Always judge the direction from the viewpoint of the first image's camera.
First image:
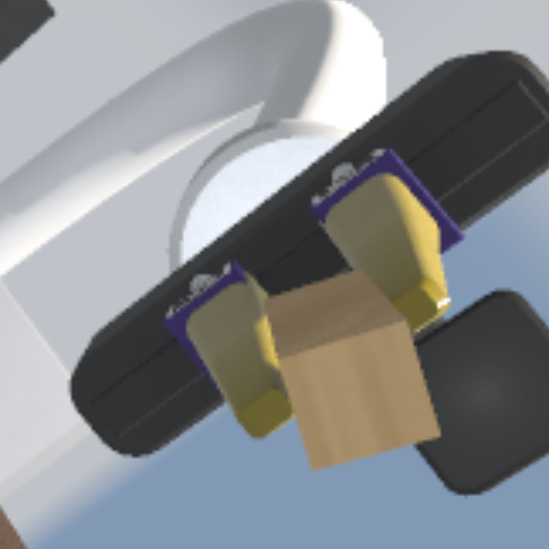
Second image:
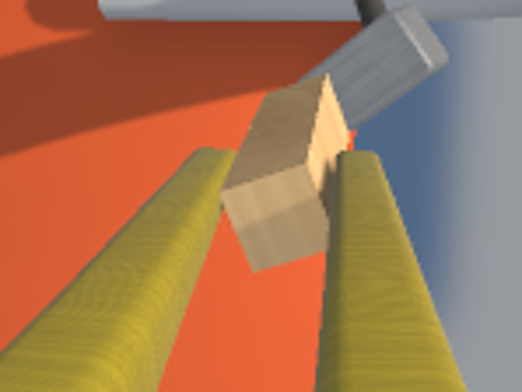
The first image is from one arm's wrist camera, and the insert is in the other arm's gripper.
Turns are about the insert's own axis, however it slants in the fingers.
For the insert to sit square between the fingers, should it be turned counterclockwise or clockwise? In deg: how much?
counterclockwise, 21°

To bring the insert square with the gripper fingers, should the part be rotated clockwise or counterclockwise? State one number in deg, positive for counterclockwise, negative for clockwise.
21

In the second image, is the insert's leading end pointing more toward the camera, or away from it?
away

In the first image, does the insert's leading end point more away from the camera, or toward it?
toward
